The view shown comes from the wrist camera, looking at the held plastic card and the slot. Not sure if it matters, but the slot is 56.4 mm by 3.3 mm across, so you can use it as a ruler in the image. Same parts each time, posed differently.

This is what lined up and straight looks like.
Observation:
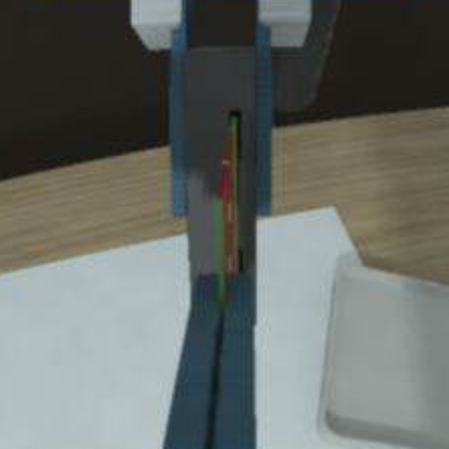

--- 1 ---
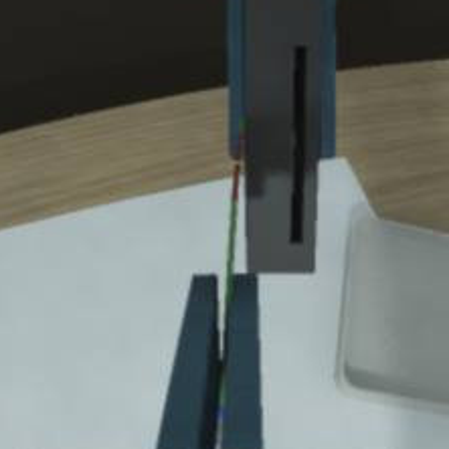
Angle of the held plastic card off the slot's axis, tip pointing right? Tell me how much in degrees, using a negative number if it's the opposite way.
1
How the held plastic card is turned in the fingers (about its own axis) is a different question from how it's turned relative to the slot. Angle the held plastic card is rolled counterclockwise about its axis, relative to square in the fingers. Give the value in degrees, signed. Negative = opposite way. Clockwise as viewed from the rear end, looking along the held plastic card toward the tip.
-4
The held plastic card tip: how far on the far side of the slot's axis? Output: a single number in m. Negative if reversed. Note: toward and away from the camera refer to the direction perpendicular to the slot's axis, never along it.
0.015
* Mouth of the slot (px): (298, 148)
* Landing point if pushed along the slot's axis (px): (235, 210)
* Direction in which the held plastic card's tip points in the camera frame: [-0.03, -0.44, 0.90]
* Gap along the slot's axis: 0.002 m

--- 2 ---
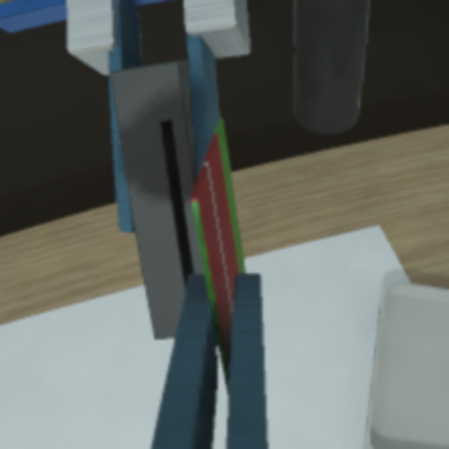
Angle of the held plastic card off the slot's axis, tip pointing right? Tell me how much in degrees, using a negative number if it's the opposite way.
-7
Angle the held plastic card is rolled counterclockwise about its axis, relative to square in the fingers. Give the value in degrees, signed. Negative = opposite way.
8
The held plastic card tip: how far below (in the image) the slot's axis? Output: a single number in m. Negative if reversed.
-0.002
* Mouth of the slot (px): (179, 217)
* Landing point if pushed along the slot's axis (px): (237, 209)
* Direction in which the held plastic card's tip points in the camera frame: [-0.03, -0.44, 0.90]
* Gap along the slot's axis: 0.004 m

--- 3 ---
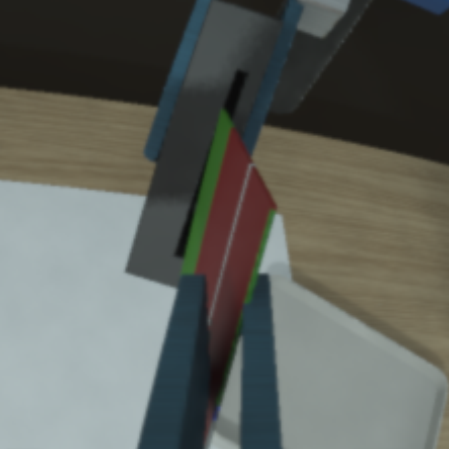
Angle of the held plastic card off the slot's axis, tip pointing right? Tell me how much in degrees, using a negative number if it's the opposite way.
-7
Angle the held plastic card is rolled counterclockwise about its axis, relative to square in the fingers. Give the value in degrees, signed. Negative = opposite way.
-15
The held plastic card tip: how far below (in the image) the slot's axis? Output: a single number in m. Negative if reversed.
0.009
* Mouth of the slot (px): (209, 167)
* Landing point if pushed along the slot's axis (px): (200, 199)
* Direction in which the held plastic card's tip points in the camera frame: [-0.15, -0.48, 0.86]
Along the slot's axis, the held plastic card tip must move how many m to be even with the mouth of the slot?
Hard to tell from nearly end-on: probably 0.000 to 0.018 m. A side view would settle it.

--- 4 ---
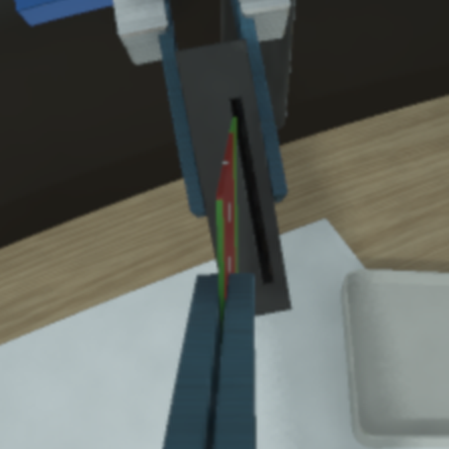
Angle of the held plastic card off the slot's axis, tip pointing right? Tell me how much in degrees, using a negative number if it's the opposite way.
4
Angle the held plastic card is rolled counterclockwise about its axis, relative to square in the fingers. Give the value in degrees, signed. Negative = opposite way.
0
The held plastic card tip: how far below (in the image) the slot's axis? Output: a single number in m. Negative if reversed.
0.004
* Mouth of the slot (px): (252, 193)
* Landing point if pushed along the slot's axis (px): (234, 206)
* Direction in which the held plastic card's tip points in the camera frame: [-0.03, -0.44, 0.90]
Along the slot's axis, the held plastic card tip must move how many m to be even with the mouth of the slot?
Hard to tell from nearly end-on: probably 0.004 to 0.024 m. A side view would settle it.

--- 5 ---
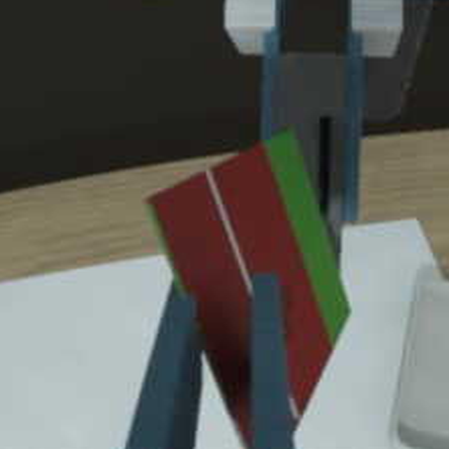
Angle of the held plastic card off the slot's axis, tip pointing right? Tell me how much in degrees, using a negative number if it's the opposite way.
11
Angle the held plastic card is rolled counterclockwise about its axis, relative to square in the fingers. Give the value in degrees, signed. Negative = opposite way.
20
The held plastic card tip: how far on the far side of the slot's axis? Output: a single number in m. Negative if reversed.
0.000
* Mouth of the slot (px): (323, 212)
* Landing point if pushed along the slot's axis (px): (322, 212)
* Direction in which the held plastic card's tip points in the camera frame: [0.28, -0.40, 0.87]
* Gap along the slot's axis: 0.011 m

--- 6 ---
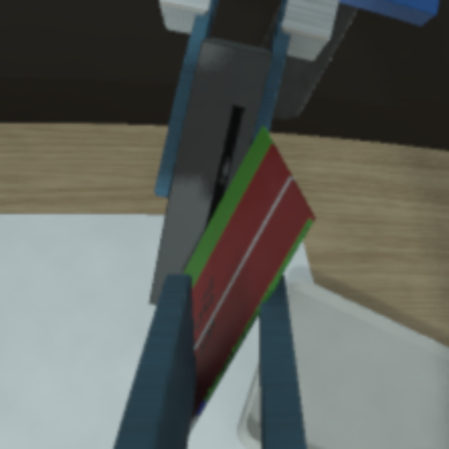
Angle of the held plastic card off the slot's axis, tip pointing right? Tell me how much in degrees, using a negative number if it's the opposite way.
-4
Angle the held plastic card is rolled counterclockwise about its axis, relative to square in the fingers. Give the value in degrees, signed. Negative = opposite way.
-29
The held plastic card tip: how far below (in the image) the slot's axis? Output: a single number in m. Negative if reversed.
0.000
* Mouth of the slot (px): (217, 199)
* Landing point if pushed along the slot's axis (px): (219, 200)
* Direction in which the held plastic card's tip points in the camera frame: [-0.09, -0.45, 0.89]
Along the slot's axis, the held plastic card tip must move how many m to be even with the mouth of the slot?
Hard to tell from nearly end-on: probably 0.006 to 0.027 m. A side view would settle it.

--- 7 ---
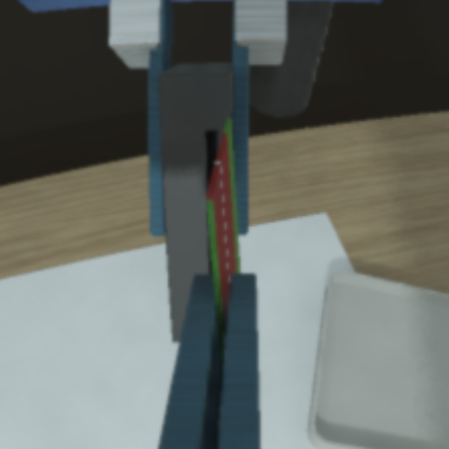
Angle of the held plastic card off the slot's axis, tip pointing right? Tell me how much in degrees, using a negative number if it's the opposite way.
0
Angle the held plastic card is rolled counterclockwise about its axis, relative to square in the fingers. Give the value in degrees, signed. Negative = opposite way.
3
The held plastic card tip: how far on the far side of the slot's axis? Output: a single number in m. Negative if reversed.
-0.007
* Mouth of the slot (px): (213, 226)
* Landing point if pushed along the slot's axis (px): (236, 206)
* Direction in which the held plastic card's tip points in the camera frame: [-0.03, -0.44, 0.90]
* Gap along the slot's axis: 0.007 m
